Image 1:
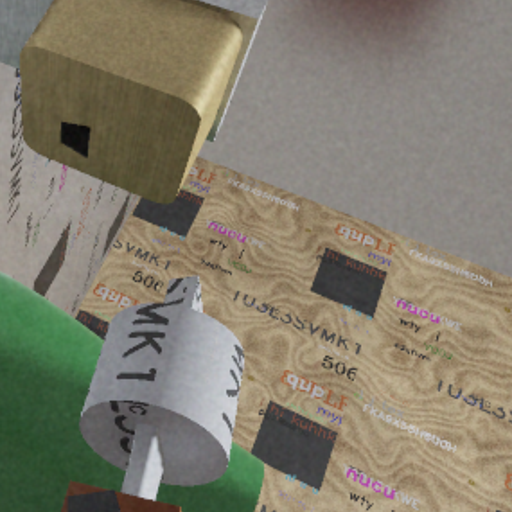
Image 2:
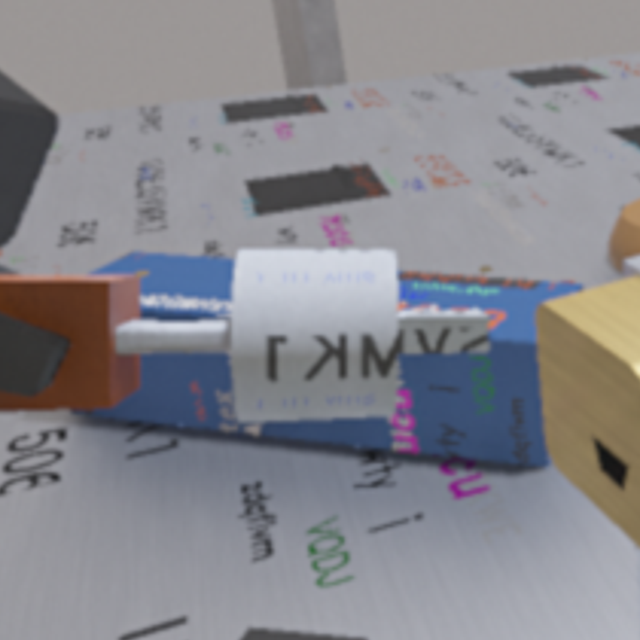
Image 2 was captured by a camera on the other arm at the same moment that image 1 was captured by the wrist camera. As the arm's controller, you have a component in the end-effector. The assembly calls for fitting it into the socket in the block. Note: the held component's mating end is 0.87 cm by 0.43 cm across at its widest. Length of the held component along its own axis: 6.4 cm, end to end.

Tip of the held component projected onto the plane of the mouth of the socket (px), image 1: (227, 204)
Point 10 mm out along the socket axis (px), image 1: (47, 184)
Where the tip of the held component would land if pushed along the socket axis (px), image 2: (607, 295)
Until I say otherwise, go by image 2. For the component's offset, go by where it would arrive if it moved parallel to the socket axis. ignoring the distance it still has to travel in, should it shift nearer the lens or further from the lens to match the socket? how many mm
further from the lens, 15.7 mm
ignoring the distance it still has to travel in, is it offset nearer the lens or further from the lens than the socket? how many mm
nearer the lens, 15.7 mm
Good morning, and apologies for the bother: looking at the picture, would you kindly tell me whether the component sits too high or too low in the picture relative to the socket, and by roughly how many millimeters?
Too high, by 21.4 mm
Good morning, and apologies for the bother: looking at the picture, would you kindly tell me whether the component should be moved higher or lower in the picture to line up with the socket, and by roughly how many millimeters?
Lower, by 21.4 mm
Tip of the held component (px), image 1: (186, 292)
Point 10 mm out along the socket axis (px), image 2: (546, 491)
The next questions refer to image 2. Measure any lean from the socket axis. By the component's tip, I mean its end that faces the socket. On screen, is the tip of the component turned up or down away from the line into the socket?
down
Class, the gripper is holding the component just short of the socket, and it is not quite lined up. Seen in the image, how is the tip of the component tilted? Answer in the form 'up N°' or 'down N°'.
down 16°
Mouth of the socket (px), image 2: (610, 465)
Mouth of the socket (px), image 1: (74, 137)
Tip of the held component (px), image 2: (485, 330)
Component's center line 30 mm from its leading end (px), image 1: (144, 470)
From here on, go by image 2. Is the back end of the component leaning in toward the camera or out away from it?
away
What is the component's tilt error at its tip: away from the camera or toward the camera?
The tip is off by 10° toward the camera.
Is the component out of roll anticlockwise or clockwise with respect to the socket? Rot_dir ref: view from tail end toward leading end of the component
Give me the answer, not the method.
Anticlockwise
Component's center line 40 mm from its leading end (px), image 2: (97, 338)
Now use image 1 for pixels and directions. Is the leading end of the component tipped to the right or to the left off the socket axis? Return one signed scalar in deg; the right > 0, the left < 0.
-6
